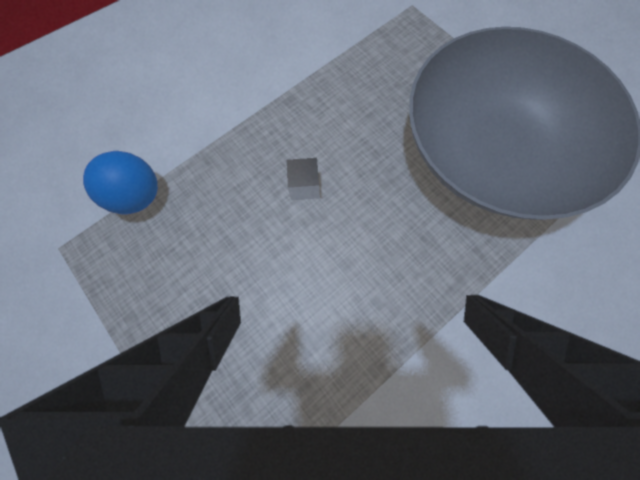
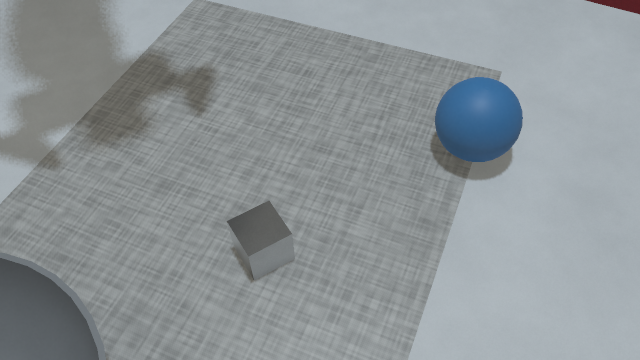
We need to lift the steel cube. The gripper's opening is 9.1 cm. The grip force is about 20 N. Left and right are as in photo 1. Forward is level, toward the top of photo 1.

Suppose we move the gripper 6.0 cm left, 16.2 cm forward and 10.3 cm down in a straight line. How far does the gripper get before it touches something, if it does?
All the way
